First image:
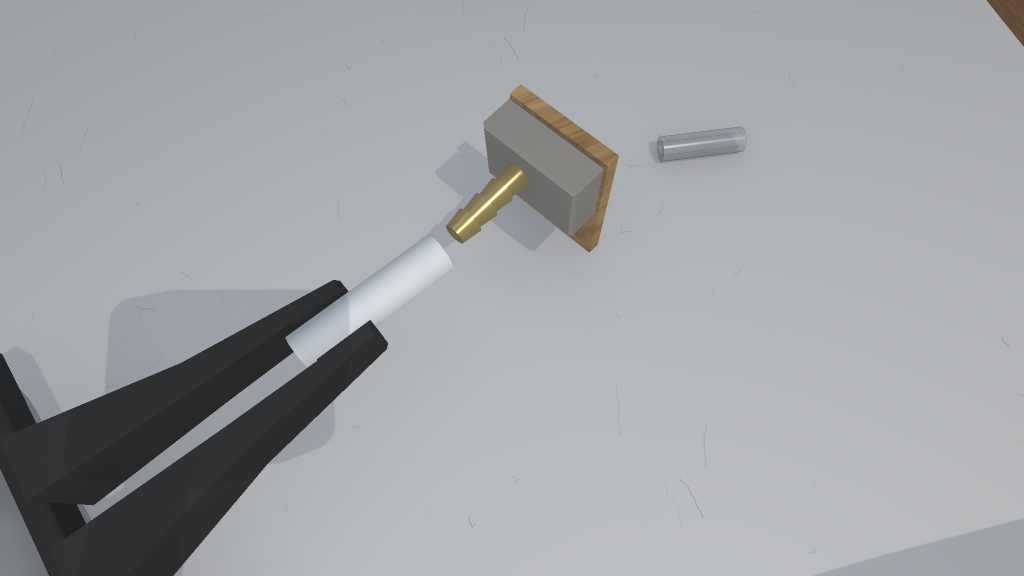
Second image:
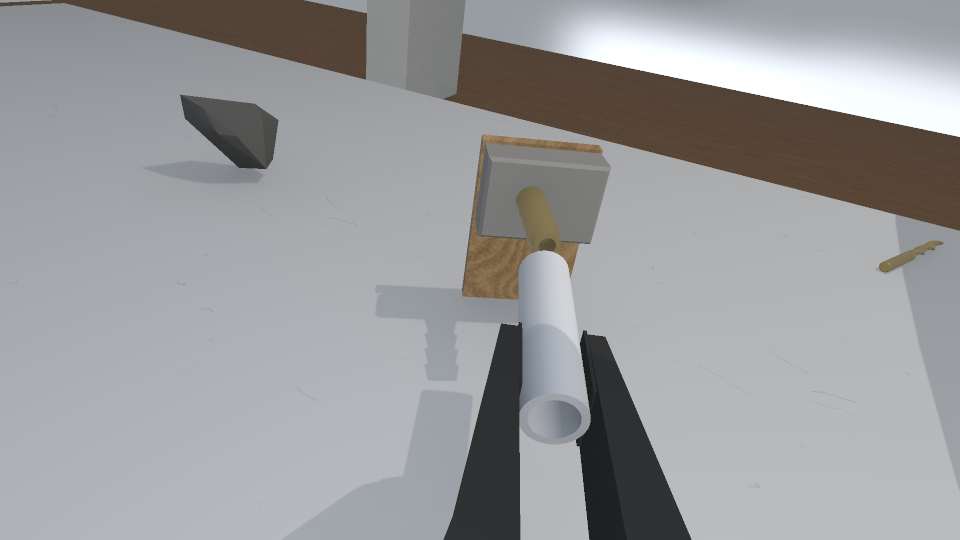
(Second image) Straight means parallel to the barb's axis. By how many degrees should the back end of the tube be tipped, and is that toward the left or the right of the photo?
7.0°, toward the right.
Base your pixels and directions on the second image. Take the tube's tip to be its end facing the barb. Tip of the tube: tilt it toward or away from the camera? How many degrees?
Toward, 3.7°
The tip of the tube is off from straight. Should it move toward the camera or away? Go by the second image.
toward
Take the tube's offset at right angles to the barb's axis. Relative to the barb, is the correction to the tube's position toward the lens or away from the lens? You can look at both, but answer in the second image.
Toward the lens
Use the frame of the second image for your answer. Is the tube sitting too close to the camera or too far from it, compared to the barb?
Too far
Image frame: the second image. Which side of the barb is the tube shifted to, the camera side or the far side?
The far side, 3.3 mm.
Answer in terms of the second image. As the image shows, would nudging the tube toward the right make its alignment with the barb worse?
No
